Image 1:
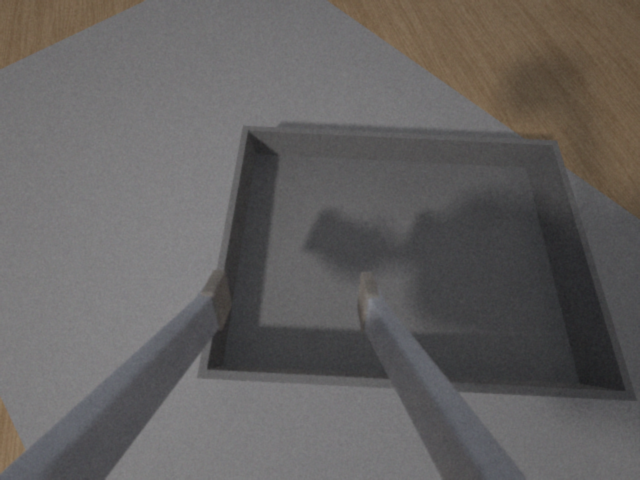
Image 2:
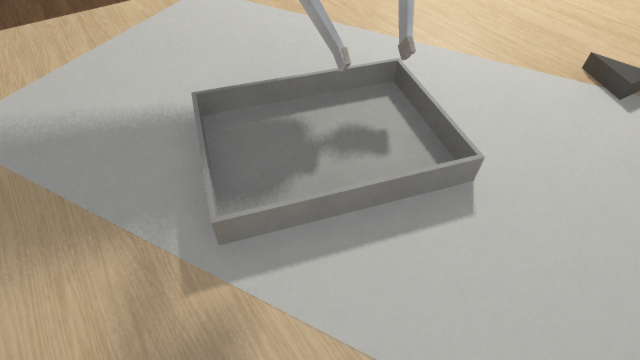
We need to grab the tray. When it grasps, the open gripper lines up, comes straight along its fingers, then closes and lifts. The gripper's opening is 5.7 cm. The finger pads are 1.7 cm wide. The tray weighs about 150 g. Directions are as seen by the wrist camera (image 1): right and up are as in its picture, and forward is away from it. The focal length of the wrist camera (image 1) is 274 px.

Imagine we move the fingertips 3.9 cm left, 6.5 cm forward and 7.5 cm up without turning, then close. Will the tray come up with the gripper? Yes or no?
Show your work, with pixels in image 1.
Open fingertips: (204, 160) and (288, 161)
Their height above the table: 1.7 cm
Way in: clear.
The fingers overlap it by 2.1 cm from their tips.
Width at the pads: 0.4 cm
Once gripped, the pads press on it head-on.
Weight: about 150 g
Center of mass: (396, 250)
The pads can hold that.
Answer: Yes

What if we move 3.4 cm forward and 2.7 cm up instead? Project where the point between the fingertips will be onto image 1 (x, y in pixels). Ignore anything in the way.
(299, 231)

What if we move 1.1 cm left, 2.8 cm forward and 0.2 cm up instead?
(279, 276)
